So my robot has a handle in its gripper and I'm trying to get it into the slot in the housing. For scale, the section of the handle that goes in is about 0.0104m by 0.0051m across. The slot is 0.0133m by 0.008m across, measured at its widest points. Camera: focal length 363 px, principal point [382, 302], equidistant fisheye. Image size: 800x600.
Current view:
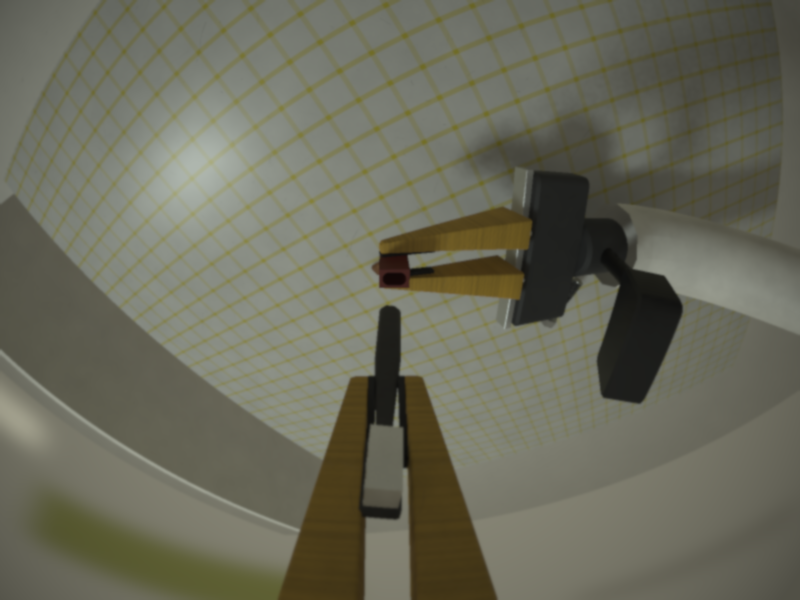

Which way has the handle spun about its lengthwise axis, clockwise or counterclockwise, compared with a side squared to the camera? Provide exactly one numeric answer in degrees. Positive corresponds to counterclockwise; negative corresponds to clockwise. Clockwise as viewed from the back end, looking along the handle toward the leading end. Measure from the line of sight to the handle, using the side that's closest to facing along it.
-4
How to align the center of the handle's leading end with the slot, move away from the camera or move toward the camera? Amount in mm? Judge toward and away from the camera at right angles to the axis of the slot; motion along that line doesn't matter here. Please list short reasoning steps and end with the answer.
Leading end at [390, 308], slot at [394, 279]
Gap along the axis ≈ 26.5 mm
Pushed straight in, it lands at [389, 284]
Its miss has a component of 5.3 px away from the camera
Scale that way ≈ 1.64 px/mm
Offset = 5.3 / 1.64 = 3.2 mm
Answer: 3.2 mm toward
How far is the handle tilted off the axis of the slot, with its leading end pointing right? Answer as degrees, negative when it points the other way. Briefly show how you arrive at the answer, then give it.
Leading end at [390, 308]
50 mm back along its center line: [386, 374]
If it were straight, that would be at [392, 374]
The difference has a component of 5.2 px left
At about 2.69 px/mm, that's 5.2 / 2.69 = 1.9 mm
Its back end leans asin(1.9 / 50) = 2° that way, so its leading end points right
Answer: +2
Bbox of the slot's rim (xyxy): [382, 272, 406, 285]
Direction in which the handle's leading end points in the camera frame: [0.04, -0.48, 0.88]
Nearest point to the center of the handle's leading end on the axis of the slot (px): [395, 302]
